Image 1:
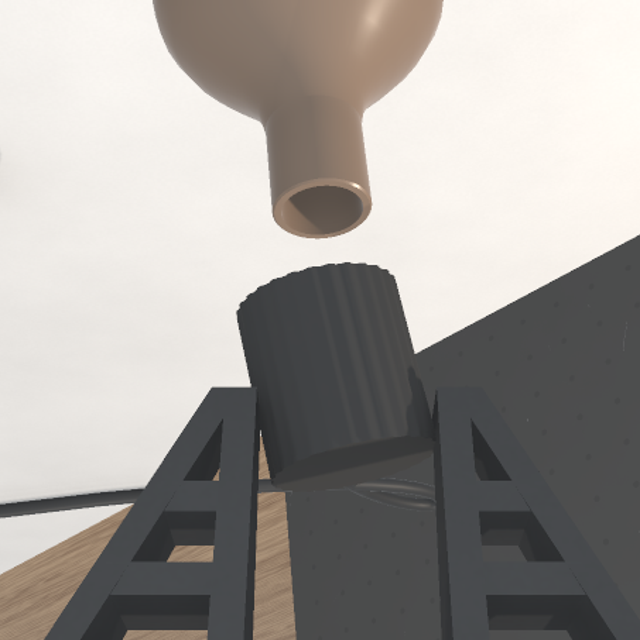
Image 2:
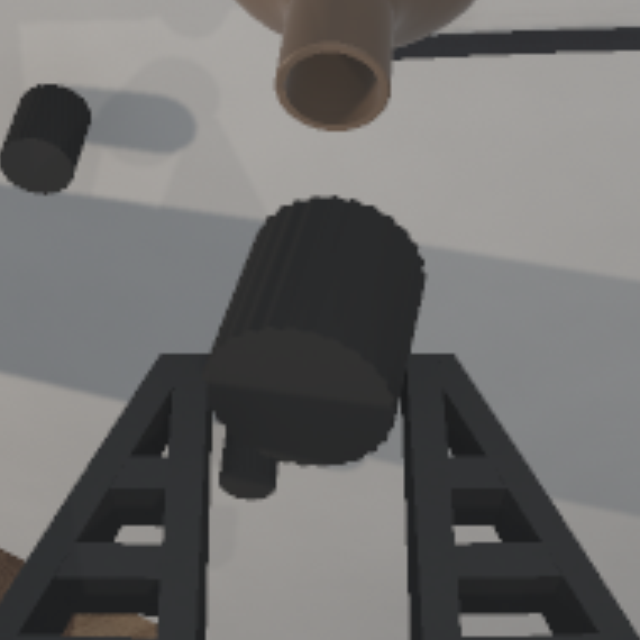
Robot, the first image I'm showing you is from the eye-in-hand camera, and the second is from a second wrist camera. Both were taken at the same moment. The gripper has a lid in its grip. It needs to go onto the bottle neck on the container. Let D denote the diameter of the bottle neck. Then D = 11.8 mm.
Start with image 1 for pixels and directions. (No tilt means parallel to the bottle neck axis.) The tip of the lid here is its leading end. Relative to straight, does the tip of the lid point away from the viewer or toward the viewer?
toward

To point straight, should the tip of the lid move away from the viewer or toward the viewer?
away

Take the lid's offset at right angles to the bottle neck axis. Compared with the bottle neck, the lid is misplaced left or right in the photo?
Left

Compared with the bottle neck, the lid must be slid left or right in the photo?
Right

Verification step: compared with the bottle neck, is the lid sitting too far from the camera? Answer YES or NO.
NO

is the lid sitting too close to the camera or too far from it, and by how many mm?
too close to the camera, 8.1 mm
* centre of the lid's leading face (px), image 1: (316, 300)
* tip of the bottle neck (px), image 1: (322, 211)
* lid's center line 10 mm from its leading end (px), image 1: (337, 389)
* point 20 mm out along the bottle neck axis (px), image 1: (338, 360)
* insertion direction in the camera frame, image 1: [-0.09, -0.90, 0.43]
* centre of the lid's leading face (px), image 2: (338, 267)
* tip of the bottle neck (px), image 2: (332, 89)
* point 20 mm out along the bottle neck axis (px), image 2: (316, 230)
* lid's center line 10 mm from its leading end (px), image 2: (317, 336)
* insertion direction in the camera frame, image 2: [0.09, -0.80, 0.60]
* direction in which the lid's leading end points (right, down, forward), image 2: [0.22, -0.69, 0.69]
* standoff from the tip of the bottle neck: 17.0 mm
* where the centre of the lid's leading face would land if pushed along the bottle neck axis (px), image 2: (349, 148)
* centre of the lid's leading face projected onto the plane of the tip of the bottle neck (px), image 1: (303, 169)
